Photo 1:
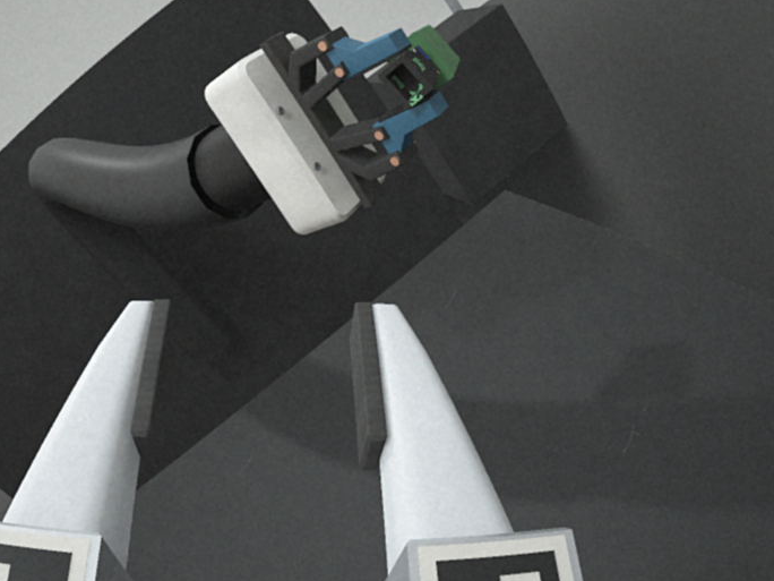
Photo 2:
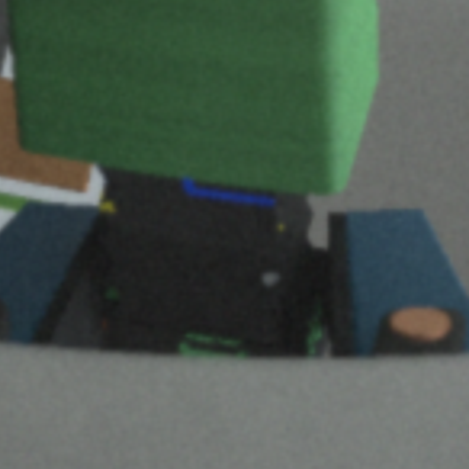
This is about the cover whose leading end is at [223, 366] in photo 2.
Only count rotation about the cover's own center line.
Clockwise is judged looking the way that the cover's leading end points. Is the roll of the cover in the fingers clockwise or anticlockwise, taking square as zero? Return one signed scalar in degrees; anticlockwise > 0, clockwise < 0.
-11
